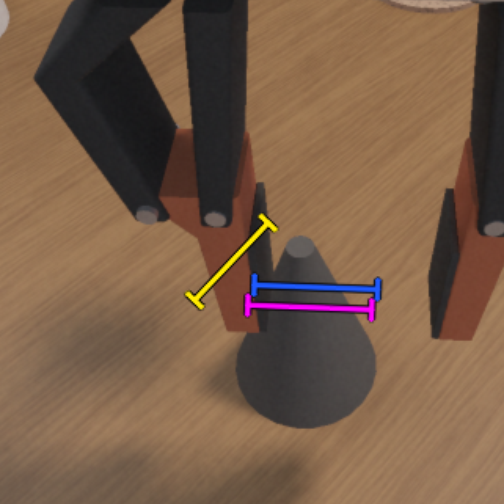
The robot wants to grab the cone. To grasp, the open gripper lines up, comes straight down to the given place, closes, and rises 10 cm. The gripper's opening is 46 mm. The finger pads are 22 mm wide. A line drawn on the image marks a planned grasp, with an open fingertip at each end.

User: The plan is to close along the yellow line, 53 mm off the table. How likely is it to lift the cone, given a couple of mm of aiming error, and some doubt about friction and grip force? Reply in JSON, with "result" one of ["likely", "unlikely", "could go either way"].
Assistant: {"result": "unlikely"}
